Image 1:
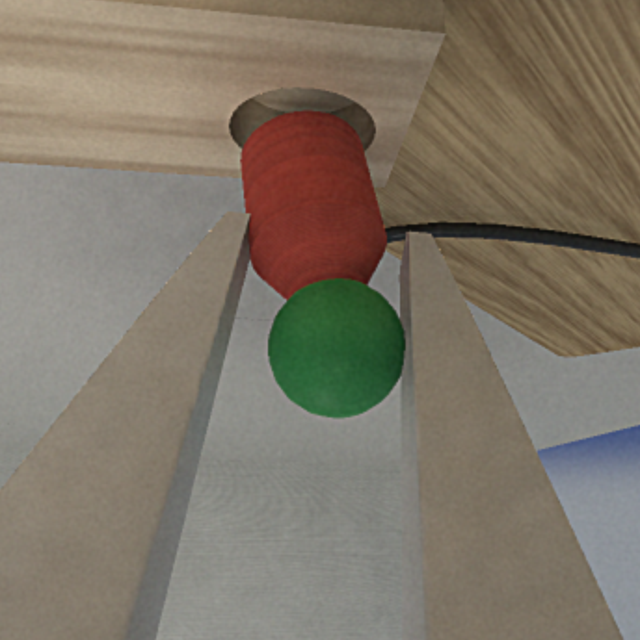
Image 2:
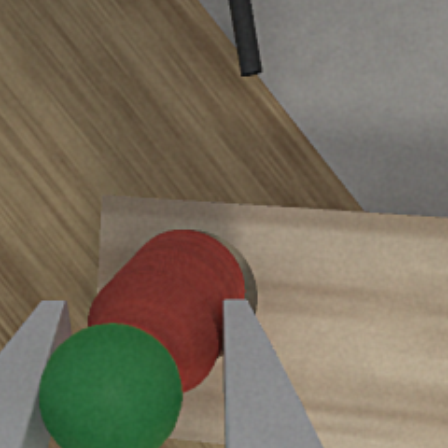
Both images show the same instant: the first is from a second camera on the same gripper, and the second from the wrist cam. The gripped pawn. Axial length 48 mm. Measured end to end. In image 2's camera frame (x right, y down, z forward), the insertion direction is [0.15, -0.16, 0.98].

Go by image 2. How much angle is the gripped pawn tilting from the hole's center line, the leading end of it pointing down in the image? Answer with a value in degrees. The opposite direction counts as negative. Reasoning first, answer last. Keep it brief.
Leading end at (187, 284)
30 mm back along its center line: (132, 363)
If it were straight, that would be at (160, 308)
The difference has a component of 58.0 px down in the image
At about 6.98 px/mm, that's 58.0 / 6.98 = 8.3 mm
Its rear end leans asin(8.3 / 30) = 16° that way, so its leading end points up in the image
Answer: -16
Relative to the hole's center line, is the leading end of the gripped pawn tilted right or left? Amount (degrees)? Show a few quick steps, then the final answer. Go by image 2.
Leading end at (187, 284)
30 mm back along its center line: (132, 363)
If it were straight, that would be at (160, 308)
The difference has a component of 30.2 px left
At about 6.99 px/mm, that's 30.2 / 6.99 = 4.3 mm
Its rear end leans asin(4.3 / 30) = 8° that way, so its leading end points right
Answer: 8° right
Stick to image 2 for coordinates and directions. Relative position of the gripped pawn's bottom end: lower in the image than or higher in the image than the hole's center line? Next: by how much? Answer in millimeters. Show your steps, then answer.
Leading end at (187, 284), hole at (189, 297)
Gap along the axis ≈ 3.3 mm
Pushed straight in, it lands at (189, 282)
Its miss has a component of 15.1 px up in the image
Scale that way ≈ 5.38 px/mm
Offset = 15.1 / 5.38 = 2.8 mm
Answer: 2.8 mm higher
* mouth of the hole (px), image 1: (302, 131)
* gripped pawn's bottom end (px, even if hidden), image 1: (301, 156)
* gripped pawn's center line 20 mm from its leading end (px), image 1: (318, 244)
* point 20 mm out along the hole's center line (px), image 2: (174, 314)
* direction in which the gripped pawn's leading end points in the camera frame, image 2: [0.29, -0.42, 0.86]
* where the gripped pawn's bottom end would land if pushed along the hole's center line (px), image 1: (302, 140)
